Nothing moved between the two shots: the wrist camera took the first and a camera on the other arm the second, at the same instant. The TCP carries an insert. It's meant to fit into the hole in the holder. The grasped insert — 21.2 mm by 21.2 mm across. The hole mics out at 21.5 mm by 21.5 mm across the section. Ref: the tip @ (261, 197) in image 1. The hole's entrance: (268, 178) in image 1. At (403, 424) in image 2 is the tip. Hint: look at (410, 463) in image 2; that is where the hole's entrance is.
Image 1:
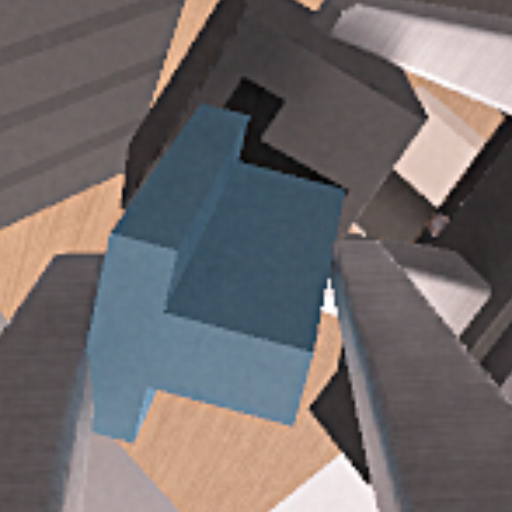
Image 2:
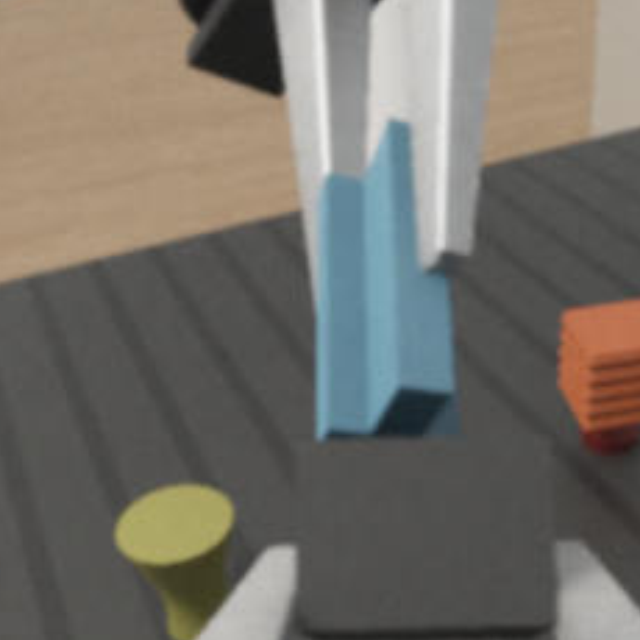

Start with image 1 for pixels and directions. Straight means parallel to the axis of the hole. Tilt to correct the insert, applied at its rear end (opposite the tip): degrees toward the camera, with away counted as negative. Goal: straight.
-6°
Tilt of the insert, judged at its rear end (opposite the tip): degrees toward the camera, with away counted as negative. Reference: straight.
6°
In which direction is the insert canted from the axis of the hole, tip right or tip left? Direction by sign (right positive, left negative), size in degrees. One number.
10
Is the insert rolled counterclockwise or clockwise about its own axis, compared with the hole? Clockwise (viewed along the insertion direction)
Counterclockwise
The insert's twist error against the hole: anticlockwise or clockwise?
The twist error is anticlockwise.
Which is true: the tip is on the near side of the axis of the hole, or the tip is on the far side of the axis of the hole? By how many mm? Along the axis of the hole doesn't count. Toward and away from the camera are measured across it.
0.0 mm
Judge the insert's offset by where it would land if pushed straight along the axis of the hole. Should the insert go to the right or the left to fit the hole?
It should go to the right.
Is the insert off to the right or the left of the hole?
It's off to the left.
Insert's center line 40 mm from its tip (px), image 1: (211, 323)
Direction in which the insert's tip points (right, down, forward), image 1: [0.11, -0.32, 0.94]
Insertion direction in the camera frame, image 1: [-0.07, -0.40, 0.91]
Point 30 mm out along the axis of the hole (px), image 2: (406, 272)
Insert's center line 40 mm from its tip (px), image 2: (395, 208)
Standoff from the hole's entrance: 6.2 mm
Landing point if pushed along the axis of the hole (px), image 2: (404, 464)
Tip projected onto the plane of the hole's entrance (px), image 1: (258, 179)
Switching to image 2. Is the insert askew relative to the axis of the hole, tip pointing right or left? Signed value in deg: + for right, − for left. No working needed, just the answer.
1
